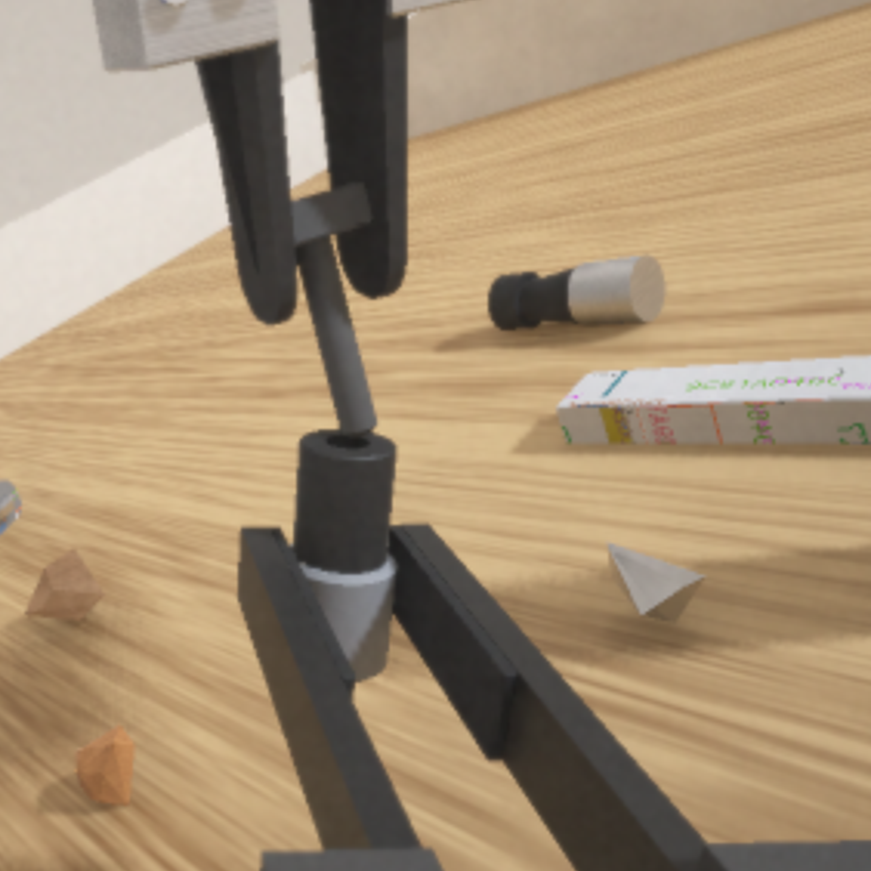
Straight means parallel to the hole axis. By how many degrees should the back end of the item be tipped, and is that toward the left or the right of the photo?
18°, toward the right.

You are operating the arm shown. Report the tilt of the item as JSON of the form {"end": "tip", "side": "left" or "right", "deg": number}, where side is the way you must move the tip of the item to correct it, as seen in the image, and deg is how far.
{"end": "tip", "side": "left", "deg": 18}

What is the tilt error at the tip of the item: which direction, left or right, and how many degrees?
Right, 18°

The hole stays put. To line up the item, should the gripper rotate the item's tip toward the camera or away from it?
Rotate the tip 4° away from the camera.

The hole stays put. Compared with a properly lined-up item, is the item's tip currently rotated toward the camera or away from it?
The tip is rotated 4° toward the camera.

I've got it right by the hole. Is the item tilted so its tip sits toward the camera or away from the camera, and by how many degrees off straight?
Tip toward the camera, 4°

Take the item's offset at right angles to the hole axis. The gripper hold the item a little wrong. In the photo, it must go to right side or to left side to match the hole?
Left side

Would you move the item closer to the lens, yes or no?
Yes

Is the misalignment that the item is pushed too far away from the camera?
Yes

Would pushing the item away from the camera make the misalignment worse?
Yes
